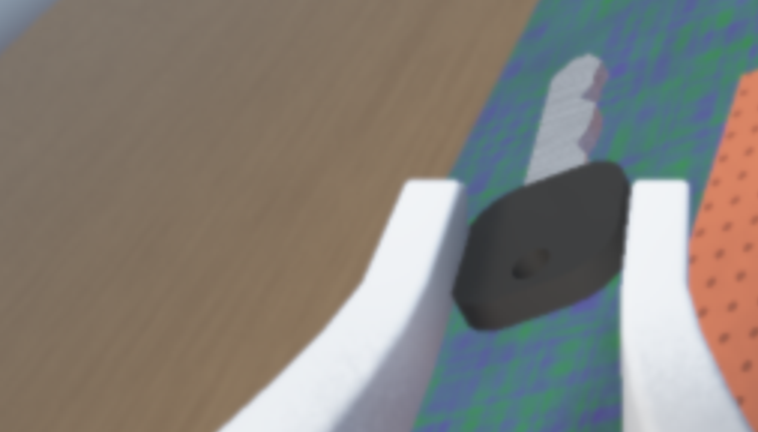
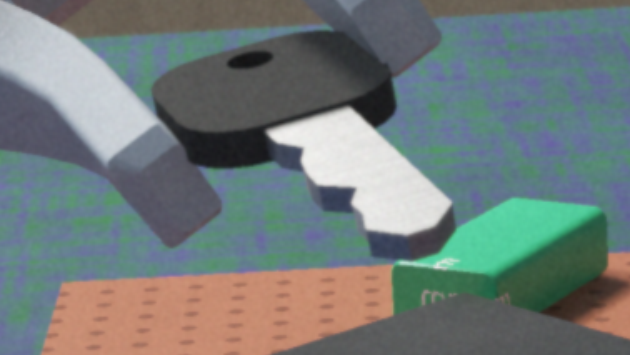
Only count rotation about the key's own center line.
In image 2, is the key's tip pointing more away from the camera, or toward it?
toward
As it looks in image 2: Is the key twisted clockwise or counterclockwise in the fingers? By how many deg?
22.7 deg clockwise
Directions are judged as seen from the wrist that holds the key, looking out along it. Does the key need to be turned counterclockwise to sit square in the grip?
no
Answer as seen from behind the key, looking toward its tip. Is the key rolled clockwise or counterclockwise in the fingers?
counterclockwise
